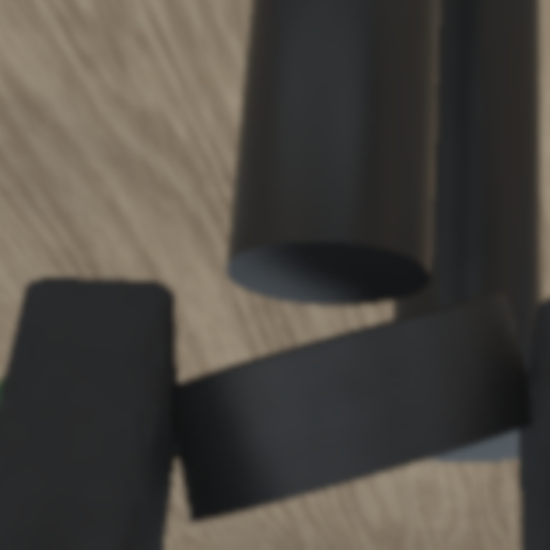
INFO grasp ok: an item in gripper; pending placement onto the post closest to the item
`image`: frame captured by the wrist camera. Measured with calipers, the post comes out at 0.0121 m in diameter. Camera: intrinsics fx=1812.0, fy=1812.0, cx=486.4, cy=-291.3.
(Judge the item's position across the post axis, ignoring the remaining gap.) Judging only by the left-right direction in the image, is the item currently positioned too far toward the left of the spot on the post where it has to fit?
No
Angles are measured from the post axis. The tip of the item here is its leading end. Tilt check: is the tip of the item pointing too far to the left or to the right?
left
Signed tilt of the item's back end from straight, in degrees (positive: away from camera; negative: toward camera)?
+13.5°
